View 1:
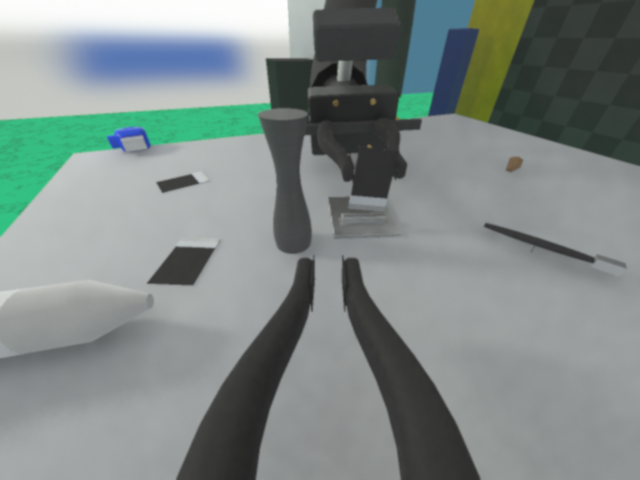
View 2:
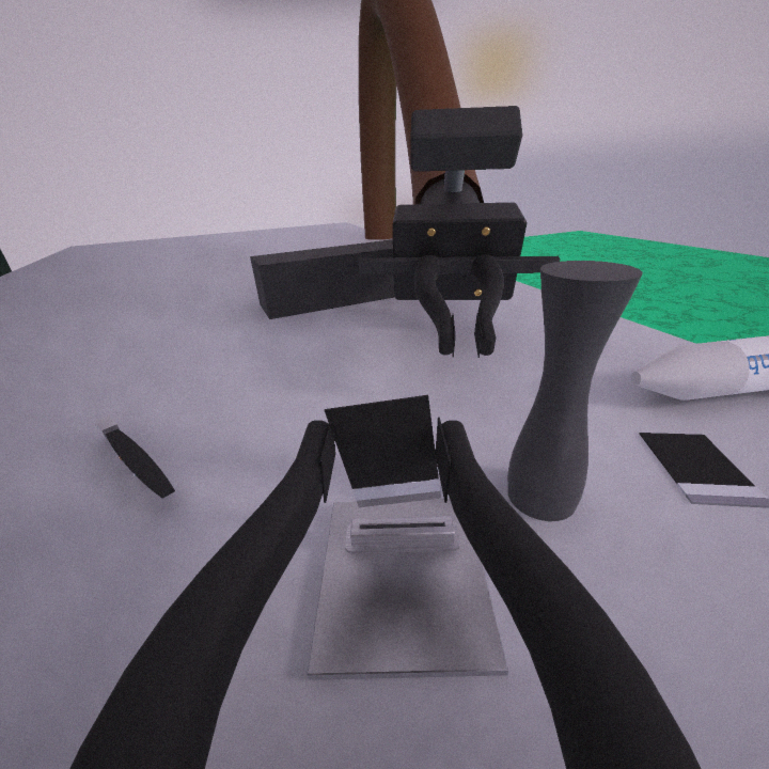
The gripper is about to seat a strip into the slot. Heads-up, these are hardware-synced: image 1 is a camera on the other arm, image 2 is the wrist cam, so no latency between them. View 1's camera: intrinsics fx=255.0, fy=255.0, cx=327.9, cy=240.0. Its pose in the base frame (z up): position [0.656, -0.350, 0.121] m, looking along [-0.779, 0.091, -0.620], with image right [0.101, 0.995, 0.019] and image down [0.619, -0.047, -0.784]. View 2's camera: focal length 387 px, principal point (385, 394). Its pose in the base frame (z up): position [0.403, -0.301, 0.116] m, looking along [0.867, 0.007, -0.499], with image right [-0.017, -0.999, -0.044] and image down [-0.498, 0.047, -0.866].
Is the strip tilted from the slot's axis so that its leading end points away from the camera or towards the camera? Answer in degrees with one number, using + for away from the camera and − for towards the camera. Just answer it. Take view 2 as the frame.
+10
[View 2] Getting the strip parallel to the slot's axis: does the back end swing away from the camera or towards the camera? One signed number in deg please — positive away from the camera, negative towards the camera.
+10
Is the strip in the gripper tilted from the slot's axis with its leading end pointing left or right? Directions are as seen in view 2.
Right
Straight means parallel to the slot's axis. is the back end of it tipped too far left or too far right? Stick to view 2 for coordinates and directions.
left
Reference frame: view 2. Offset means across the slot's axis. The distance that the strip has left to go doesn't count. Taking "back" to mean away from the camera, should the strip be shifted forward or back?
forward
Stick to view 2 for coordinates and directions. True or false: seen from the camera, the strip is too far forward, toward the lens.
False
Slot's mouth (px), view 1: (363, 214)
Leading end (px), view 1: (366, 209)
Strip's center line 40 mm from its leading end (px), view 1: (378, 154)
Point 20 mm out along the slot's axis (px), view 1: (366, 191)
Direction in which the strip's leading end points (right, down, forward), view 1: [-0.13, 0.87, 0.47]
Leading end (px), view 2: (399, 501)
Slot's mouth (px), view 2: (401, 525)
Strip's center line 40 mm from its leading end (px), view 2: (378, 413)
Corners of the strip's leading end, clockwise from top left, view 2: (359, 504), (440, 495), (440, 498), (359, 507)
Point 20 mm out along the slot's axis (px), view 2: (400, 479)
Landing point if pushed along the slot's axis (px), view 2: (400, 516)
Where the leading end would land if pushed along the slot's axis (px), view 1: (365, 217)
